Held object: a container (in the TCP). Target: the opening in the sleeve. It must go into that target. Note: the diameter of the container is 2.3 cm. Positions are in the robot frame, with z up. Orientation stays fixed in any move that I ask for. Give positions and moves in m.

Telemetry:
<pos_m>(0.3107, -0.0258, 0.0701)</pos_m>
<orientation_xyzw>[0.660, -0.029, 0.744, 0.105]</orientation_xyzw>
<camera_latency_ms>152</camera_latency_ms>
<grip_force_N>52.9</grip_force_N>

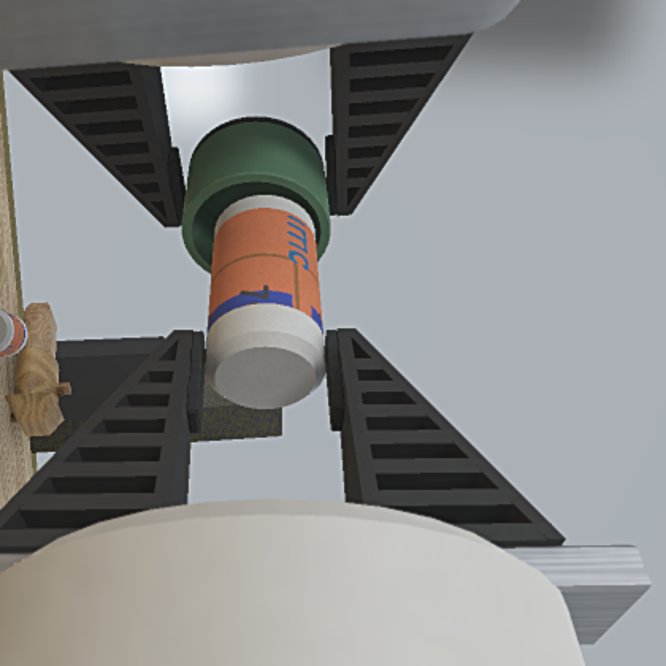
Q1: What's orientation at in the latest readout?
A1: [0.660, -0.029, 0.744, 0.105]
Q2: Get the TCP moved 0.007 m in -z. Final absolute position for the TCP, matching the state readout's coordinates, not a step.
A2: (0.3107, -0.0258, 0.0631)
